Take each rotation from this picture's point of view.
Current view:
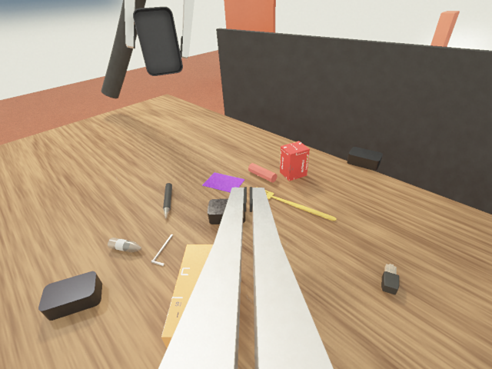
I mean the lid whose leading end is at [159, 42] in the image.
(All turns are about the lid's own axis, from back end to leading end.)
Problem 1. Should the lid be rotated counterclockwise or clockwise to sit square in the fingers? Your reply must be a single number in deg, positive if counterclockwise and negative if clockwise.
-17
